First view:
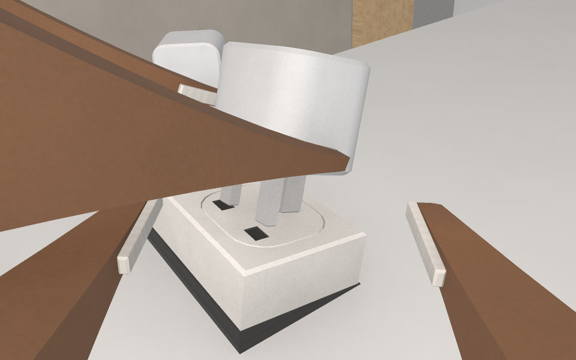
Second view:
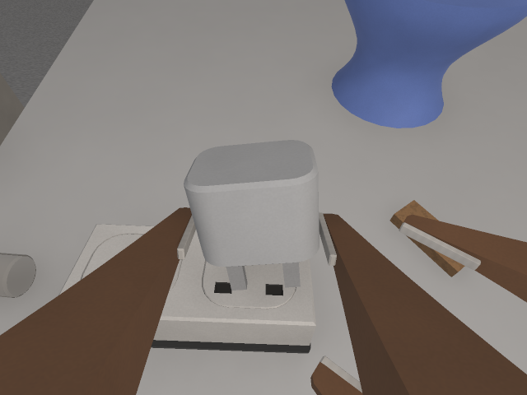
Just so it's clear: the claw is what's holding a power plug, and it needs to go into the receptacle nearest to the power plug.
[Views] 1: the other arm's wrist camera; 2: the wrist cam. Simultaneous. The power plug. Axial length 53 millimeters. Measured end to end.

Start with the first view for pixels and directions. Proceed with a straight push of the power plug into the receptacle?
Not yet. Swing the power plug's rear end 4° left and 14° closer to the camera, pivoting on its tip. Shift the power plug 3 mm left and 7 mm farther from the camera. Then slide it straight in.
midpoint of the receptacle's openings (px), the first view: (262, 212)
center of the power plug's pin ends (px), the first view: (270, 212)
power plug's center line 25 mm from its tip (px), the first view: (281, 139)
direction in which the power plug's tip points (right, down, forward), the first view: [-0.16, 0.97, 0.19]
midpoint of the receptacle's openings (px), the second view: (250, 269)
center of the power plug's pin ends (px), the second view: (266, 269)
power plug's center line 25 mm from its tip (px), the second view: (259, 223)
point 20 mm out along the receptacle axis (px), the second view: (250, 242)
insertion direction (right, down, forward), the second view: [-0.04, 0.72, 0.69]
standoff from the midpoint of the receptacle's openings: 4 mm
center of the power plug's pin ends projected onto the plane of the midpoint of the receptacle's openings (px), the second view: (266, 274)
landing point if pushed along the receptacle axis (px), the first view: (269, 222)

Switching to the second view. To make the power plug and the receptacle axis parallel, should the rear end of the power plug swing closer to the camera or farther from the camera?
closer

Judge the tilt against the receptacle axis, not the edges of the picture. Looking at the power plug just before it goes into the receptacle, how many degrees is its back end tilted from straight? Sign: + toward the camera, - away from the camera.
-12°
